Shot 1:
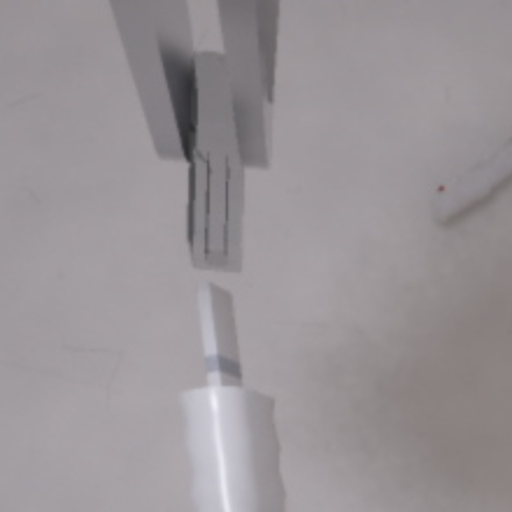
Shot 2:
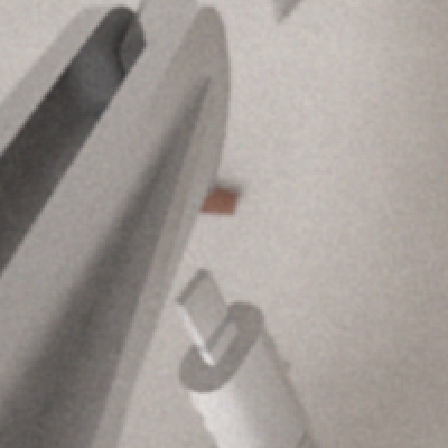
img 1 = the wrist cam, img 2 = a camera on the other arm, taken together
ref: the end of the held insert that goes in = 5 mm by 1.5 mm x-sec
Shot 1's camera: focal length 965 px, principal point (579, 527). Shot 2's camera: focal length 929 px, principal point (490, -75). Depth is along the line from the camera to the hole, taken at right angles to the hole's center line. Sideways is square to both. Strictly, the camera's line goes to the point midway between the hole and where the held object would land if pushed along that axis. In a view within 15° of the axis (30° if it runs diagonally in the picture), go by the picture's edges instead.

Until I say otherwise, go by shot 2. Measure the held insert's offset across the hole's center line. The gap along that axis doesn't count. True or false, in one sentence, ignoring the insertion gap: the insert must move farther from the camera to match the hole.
True, it must move farther from the camera.
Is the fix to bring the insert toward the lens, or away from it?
Away from the lens, 10.5 mm.
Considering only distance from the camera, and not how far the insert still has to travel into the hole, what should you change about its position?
Move it farther from the camera
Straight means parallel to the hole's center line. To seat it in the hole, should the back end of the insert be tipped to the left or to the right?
left
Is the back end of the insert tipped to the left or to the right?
right
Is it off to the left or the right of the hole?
left
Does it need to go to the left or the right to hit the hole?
right
